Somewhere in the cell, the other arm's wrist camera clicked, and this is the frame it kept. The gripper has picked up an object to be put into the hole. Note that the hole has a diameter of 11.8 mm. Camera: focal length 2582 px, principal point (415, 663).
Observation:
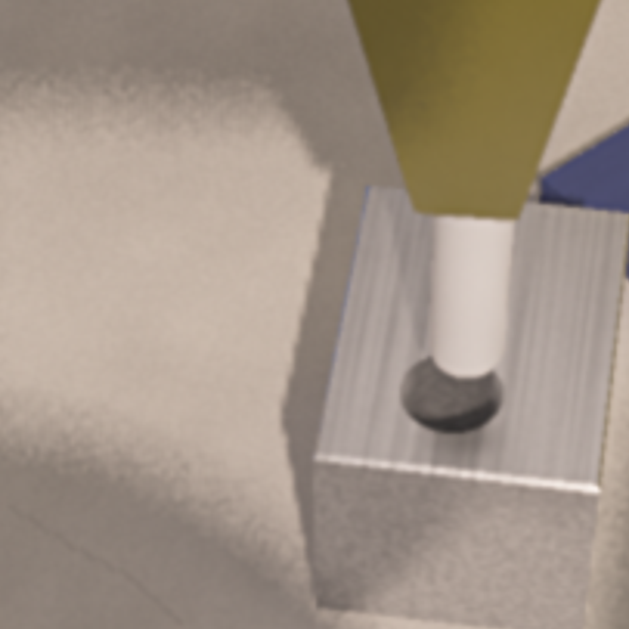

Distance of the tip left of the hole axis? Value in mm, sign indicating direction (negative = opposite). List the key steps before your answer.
Tip at (466, 351), hole at (451, 393)
Gap along the axis ≈ 7.2 mm
Pushed straight in, it lands at (463, 393)
Its miss has a component of 12.2 px right
Scale that way ≈ 8.89 px/mm
Offset = 12.2 / 8.89 = 1.4 mm
Final answer: -1.4
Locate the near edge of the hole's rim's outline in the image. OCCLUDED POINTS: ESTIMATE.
(449, 433)
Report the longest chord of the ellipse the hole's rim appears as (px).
105 px
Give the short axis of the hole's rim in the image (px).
80 px
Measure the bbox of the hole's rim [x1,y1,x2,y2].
[399, 353, 504, 434]
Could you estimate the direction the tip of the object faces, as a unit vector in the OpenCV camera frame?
[-0.02, 0.56, 0.83]
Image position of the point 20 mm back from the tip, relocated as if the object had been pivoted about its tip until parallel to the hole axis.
(473, 223)
